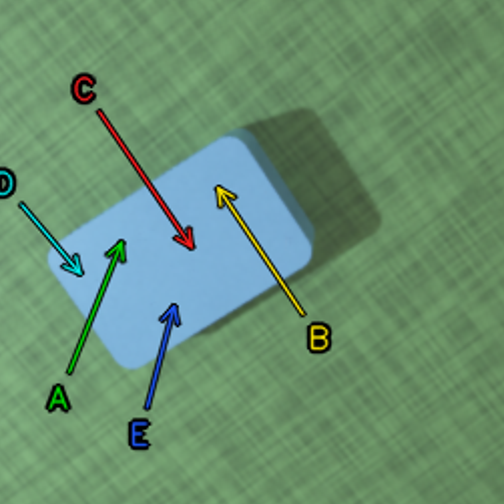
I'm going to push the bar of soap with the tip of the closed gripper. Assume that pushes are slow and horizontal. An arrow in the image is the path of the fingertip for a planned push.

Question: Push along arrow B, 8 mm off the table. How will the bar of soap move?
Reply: It slides, and turns counterclockwise by about 45° (seen from above).
